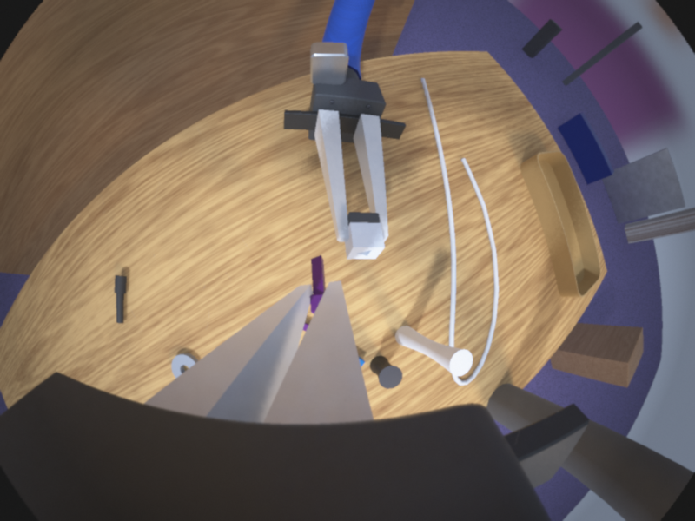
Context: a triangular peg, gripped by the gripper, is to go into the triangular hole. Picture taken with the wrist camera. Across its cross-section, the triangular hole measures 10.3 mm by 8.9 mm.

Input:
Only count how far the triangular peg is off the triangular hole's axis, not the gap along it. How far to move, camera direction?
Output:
11.2 mm away from the camera.
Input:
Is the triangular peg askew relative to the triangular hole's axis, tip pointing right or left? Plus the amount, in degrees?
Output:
0°
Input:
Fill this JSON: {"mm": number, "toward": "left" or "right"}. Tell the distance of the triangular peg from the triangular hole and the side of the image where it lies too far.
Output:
{"mm": 30.0, "toward": "left"}
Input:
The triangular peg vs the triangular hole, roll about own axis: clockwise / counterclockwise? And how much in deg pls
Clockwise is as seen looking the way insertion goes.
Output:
Unclear from this view: somewhere between 10° counterclockwise and 45° counterclockwise. A closer look or another angle would help.
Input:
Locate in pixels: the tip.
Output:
(318, 257)
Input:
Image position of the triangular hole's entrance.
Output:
(365, 253)
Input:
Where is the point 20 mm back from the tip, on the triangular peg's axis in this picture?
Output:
(320, 289)
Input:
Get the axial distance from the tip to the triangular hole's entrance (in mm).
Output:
4.4 mm
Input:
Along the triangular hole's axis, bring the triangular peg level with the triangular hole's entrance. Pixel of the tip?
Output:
(318, 251)
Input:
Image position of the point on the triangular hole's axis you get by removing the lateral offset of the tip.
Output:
(365, 259)
